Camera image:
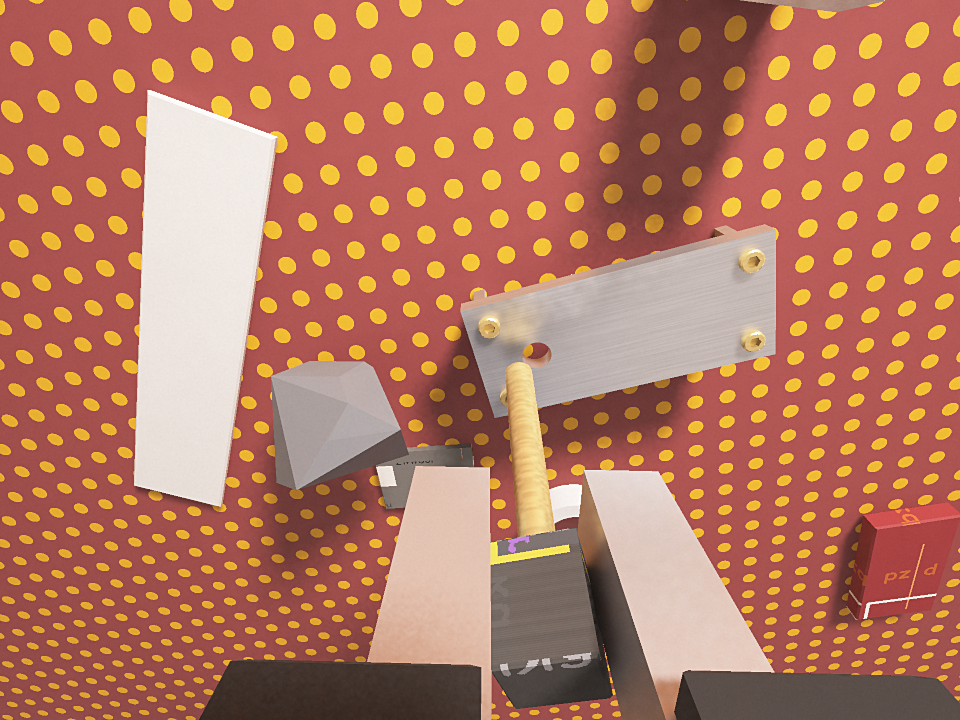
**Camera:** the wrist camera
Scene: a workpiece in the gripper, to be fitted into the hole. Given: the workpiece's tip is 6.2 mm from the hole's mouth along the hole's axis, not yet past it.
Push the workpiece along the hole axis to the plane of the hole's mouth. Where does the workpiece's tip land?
(516, 360)
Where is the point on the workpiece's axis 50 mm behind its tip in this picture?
(540, 573)
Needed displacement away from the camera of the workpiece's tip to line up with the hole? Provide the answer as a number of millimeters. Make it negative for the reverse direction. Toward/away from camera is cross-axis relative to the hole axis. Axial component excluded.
-0.4
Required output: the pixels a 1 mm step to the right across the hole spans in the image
4.1
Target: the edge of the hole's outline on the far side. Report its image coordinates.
(538, 367)
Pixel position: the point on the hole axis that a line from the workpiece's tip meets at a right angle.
(539, 367)
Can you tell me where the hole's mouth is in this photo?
(536, 355)
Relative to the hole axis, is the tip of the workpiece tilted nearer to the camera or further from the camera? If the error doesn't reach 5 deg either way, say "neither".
Nearer
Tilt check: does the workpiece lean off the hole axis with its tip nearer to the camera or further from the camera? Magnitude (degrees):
Nearer, 9 deg
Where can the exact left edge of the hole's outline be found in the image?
(522, 357)
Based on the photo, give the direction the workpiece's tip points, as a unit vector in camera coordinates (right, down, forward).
[-0.01, -0.60, 0.80]
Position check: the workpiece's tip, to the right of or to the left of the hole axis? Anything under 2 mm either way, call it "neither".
Left
